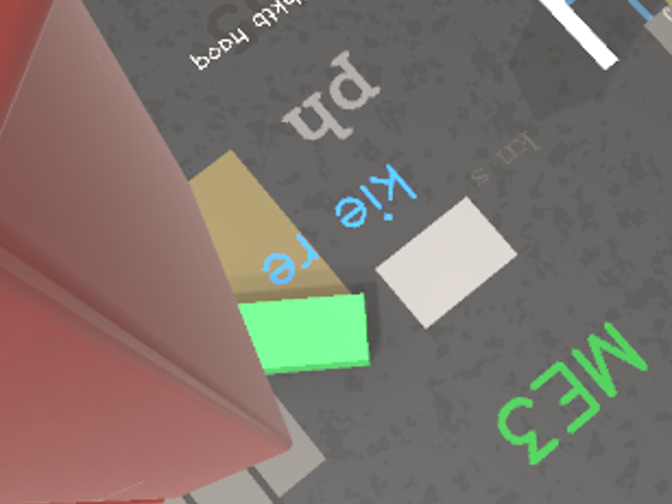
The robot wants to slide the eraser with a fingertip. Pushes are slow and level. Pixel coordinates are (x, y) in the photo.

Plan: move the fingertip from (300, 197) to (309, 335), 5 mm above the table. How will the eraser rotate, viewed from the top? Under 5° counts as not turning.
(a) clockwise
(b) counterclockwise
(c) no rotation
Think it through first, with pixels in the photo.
In the photo, it goes mostly down.
The center of mass is at (284, 337).
The push's line passes right of the center of mass.
Pushing down, right of the center of mass, turns it clockwise.
Answer: a
